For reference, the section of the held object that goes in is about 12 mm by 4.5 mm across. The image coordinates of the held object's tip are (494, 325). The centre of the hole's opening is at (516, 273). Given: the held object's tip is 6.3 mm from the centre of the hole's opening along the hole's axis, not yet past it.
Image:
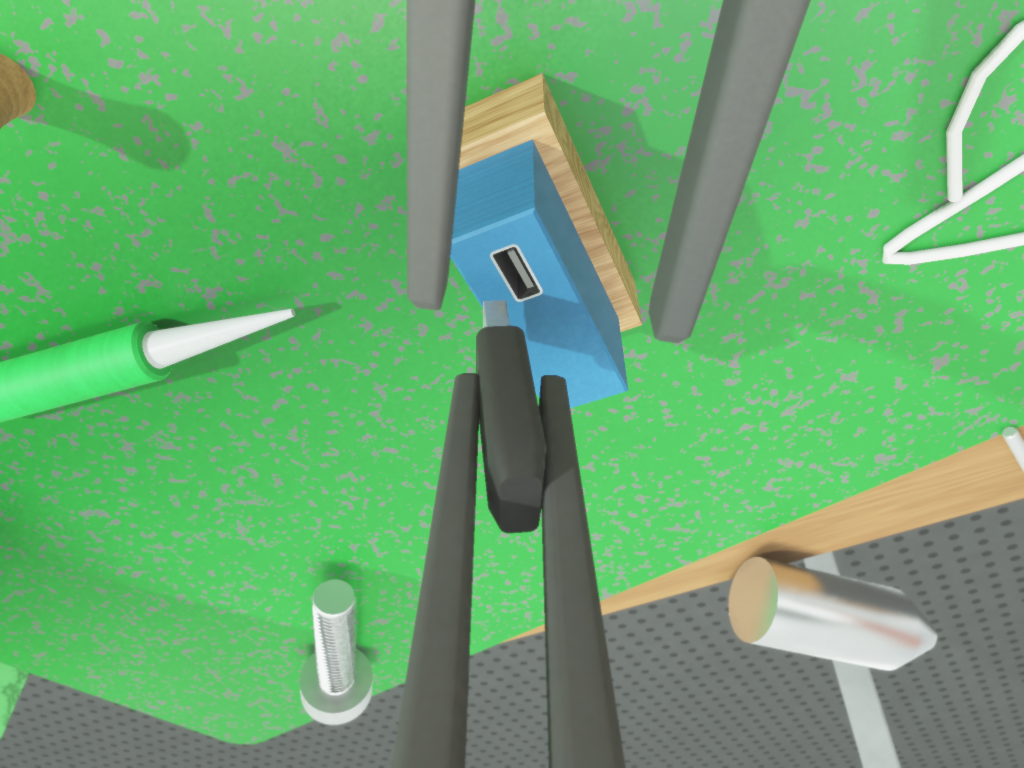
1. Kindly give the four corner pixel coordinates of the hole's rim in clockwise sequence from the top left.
(491, 254), (515, 245), (540, 292), (518, 300)

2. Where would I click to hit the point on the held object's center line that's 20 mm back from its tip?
(503, 390)

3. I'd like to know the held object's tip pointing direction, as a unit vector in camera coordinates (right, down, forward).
[-0.10, -0.64, 0.77]

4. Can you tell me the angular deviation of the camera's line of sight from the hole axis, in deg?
38

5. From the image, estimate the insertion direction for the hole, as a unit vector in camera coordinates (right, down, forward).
[0.00, -0.71, 0.70]

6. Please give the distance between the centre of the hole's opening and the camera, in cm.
16.2 cm

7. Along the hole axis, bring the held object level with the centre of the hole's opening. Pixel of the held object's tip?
(494, 304)

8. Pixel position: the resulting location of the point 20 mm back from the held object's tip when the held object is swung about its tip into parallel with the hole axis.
(492, 399)

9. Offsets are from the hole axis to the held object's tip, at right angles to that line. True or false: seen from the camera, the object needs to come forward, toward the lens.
True

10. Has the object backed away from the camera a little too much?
Yes

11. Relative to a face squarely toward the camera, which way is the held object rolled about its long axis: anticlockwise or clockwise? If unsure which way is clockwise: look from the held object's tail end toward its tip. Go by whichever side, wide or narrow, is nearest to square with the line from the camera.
Clockwise

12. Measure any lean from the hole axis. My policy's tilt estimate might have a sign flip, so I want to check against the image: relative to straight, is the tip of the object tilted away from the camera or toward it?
The tip is tilted away from the camera.

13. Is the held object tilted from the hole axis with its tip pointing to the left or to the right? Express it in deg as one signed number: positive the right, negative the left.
-6

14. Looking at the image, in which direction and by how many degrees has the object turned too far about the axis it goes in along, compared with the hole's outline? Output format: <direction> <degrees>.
clockwise 26

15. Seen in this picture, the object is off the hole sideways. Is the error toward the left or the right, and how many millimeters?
Toward the left, 4.4 mm
